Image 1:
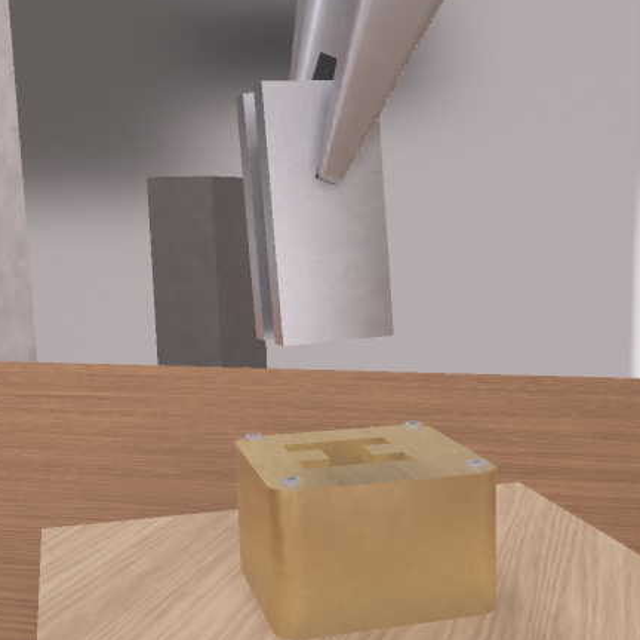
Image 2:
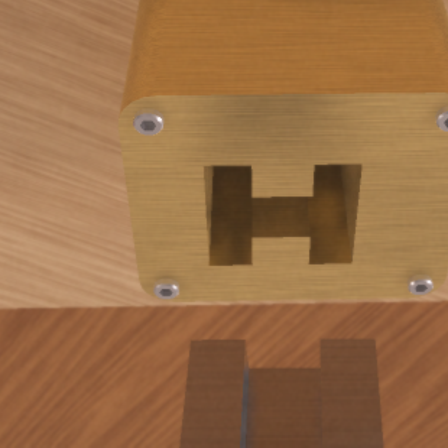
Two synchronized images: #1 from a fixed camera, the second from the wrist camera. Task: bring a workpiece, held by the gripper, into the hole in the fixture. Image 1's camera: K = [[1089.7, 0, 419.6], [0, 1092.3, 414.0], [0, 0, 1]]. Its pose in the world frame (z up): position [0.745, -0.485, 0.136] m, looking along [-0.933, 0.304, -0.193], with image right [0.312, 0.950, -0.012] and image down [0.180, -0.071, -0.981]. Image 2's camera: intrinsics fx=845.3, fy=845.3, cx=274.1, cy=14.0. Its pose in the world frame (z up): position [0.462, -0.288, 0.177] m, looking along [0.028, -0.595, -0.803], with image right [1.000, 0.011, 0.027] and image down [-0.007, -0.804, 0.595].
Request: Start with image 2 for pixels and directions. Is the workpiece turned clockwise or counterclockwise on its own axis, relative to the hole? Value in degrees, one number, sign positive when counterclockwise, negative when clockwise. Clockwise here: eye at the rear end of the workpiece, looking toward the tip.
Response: 3
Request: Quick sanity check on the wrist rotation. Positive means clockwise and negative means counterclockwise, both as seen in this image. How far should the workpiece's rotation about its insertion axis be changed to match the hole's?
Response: 3°
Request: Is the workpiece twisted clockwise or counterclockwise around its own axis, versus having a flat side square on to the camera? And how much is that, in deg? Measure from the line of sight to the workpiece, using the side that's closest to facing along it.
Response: counterclockwise, 3°
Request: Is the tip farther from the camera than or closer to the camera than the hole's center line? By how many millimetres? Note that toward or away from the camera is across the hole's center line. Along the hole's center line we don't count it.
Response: farther, 5.3 mm
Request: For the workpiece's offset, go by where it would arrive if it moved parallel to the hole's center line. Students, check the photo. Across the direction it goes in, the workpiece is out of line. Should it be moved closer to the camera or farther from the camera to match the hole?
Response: Closer
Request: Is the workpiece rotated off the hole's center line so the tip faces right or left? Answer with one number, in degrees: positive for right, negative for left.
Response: 3
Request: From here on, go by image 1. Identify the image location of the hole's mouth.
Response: (346, 452)
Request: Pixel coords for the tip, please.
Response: (323, 337)
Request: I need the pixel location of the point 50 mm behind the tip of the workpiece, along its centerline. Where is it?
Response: (308, 140)
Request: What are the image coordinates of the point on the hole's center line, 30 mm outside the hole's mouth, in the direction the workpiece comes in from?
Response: (343, 340)
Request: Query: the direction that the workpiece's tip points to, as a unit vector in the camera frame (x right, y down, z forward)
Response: [0.06, 0.98, 0.16]
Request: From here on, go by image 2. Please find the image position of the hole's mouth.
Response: (281, 217)
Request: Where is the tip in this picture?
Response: (286, 386)
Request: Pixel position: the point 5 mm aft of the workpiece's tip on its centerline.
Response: (285, 416)
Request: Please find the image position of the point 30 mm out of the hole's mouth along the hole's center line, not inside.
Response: (288, 361)
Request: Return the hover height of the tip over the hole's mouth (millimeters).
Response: 31.1 mm
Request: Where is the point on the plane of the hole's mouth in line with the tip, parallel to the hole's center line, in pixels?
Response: (280, 235)
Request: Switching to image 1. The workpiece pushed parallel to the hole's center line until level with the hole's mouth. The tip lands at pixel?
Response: (326, 453)
